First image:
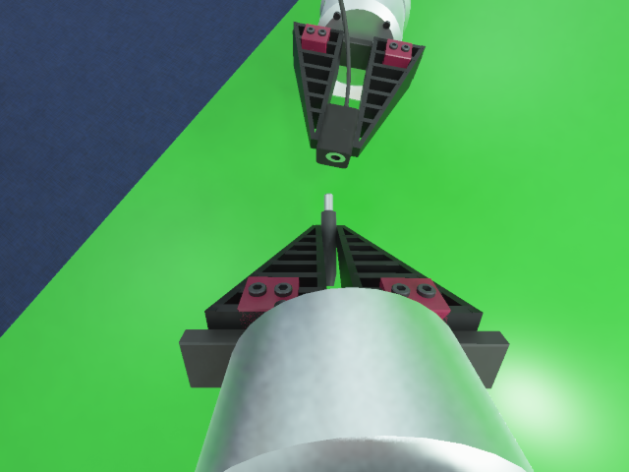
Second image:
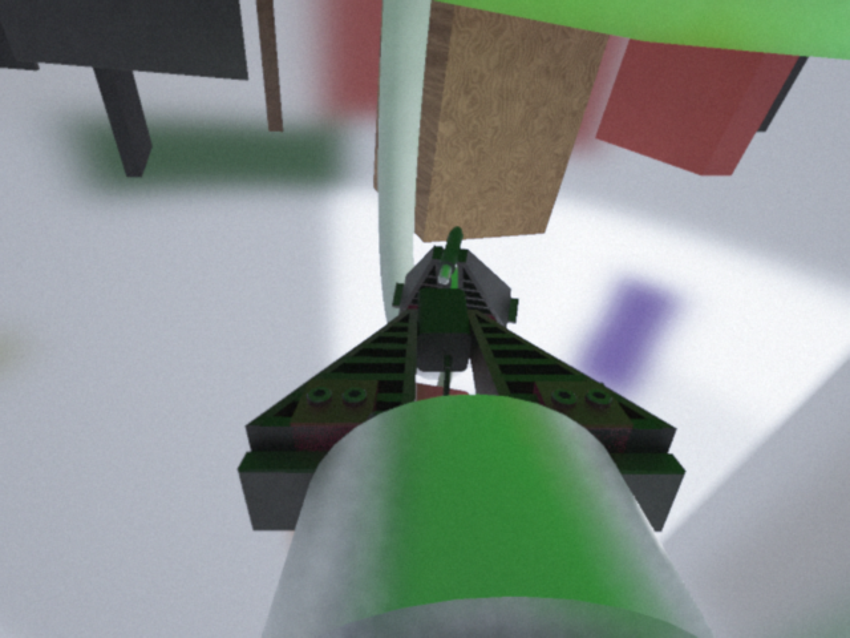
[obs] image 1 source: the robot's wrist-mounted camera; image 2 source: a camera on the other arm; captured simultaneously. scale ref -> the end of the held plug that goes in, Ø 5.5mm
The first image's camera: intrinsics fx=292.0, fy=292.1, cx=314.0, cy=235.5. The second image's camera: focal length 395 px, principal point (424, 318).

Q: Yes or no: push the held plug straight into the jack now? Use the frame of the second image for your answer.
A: No. Tilt the held plug's tail end 11° left, pivoting on its tip. Shift the held plug 1 mm left and 2 mm farther from the camera. Then slide it straight in.
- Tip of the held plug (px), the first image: (328, 194)
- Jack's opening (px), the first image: (335, 157)
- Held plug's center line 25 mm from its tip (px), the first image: (328, 236)
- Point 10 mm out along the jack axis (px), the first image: (332, 173)
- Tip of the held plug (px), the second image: (443, 280)
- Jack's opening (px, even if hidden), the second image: (444, 312)
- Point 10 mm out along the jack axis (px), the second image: (443, 299)
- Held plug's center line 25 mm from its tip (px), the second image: (450, 254)
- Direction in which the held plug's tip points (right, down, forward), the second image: [-0.19, 0.63, -0.75]
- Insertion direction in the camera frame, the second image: [0.00, 0.64, -0.77]
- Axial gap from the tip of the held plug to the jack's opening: 22 mm
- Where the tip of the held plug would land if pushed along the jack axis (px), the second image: (445, 308)
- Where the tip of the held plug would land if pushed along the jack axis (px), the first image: (335, 159)
